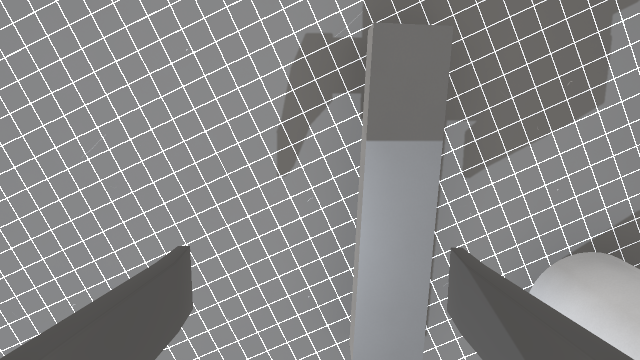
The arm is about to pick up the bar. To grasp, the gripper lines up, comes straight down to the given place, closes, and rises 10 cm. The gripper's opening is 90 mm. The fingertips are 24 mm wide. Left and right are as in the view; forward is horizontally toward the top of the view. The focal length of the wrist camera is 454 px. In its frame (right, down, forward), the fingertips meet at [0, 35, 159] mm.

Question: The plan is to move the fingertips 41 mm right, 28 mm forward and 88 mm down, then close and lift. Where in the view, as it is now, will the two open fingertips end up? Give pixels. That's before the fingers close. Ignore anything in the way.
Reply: [312, 162] and [482, 163]

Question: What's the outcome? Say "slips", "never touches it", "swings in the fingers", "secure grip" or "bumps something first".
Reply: secure grip

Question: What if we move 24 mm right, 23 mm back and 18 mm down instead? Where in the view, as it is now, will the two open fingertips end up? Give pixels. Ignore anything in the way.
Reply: [266, 313] and [492, 314]

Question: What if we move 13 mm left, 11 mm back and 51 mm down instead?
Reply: [195, 256] and [388, 258]

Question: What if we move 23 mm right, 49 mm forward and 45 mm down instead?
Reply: [269, 128] and [480, 129]

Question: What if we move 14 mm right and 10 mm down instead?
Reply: [236, 268] and [479, 269]

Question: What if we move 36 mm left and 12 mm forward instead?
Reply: [86, 246] and [346, 248]

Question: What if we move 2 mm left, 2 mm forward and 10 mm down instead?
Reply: [194, 261] and [436, 263]

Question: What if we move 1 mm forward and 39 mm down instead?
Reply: [216, 241] and [424, 242]
